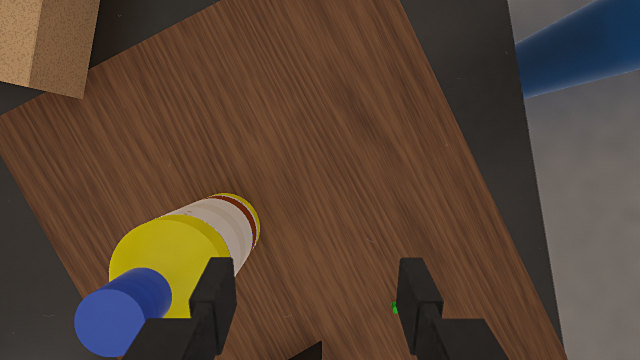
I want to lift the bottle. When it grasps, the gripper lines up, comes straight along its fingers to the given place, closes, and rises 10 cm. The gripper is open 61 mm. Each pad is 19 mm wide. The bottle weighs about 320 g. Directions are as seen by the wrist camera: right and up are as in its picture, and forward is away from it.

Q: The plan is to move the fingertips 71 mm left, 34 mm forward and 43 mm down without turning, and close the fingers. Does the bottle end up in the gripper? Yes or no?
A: No

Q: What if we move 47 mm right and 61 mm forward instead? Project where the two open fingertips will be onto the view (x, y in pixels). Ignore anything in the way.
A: (348, 251) and (461, 251)

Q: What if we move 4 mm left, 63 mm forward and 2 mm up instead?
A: (254, 245) and (365, 246)

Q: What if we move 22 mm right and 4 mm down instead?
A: (293, 291) and (455, 292)

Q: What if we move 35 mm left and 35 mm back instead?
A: (81, 316) and (298, 317)

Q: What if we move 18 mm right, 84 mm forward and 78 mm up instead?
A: (297, 114) and (398, 115)

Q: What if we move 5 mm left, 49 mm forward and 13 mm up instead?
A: (248, 229) and (368, 229)

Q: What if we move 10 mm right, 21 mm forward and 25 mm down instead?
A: (270, 325) and (411, 326)
